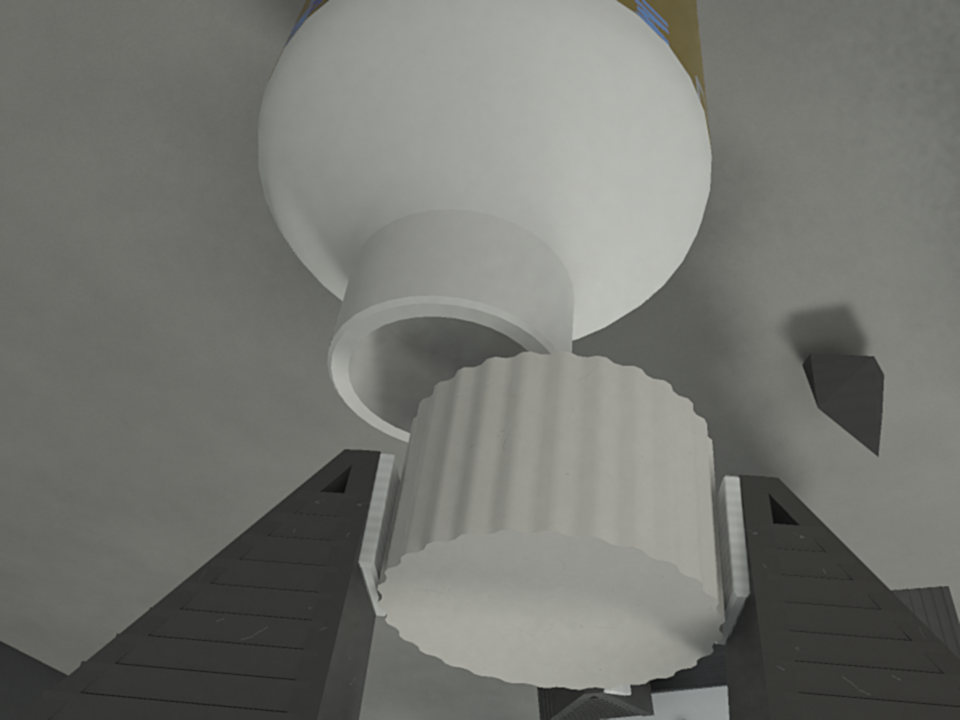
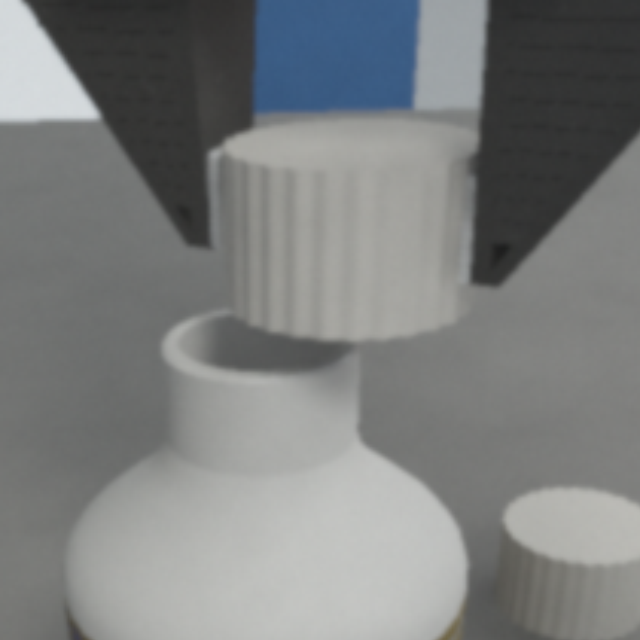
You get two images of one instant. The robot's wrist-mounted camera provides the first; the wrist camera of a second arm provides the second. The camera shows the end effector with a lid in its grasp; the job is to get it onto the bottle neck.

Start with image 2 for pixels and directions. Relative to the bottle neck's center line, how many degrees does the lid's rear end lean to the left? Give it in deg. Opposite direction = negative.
0
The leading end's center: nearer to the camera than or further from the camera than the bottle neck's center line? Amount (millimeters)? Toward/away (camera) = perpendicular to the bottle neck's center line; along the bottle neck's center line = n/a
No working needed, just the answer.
nearer, 8 mm
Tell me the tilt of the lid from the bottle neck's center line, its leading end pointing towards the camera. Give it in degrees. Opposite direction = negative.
1
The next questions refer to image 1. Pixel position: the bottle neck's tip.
x=447, y=384
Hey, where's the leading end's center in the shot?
x=558, y=451
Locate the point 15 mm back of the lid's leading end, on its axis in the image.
x=552, y=542
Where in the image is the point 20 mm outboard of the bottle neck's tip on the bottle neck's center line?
x=428, y=496
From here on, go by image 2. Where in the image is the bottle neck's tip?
x=259, y=339
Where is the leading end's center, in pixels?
x=347, y=298
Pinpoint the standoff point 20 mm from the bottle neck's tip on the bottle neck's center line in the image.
x=258, y=233
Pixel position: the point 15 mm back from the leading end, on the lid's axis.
x=350, y=211
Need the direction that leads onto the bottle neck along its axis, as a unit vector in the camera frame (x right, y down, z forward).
[0.05, 0.84, 0.54]
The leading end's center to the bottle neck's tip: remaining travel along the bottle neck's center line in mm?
11 mm
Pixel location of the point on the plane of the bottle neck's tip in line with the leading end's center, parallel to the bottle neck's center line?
x=345, y=354
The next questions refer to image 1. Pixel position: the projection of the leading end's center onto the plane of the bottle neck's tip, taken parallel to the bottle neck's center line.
x=562, y=394
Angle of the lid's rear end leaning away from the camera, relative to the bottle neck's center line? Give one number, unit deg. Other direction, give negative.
-1
